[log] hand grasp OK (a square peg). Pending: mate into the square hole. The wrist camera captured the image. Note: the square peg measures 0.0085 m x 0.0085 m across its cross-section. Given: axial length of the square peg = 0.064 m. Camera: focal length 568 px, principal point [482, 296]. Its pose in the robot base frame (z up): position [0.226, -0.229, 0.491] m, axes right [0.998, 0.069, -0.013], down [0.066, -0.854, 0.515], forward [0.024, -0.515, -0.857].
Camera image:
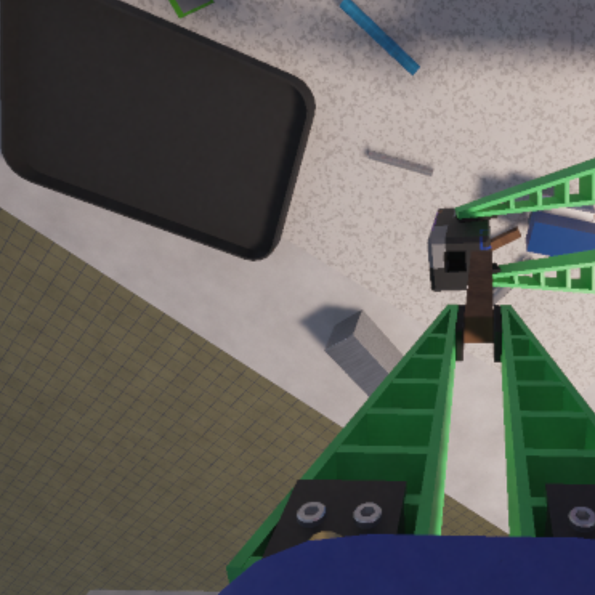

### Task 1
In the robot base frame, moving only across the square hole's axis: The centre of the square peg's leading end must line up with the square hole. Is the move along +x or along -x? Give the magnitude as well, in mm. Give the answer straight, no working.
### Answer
11 mm -x
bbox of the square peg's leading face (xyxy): [471, 251, 492, 271]

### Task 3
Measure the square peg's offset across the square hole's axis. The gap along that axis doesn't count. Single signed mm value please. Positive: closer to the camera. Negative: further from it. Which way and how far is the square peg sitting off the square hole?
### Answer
7

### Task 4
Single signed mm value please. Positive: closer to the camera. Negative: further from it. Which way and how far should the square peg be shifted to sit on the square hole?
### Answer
-7
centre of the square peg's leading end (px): [481, 261]
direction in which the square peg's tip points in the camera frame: [0.01, -0.37, 0.93]

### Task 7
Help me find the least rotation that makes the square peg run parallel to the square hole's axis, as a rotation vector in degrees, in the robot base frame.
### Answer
[0, 1, 0]
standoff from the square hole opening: 18 mm
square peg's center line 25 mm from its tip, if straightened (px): [481, 283]
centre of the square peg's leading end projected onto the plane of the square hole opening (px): [481, 248]
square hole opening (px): [454, 261]
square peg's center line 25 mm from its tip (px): [480, 283]
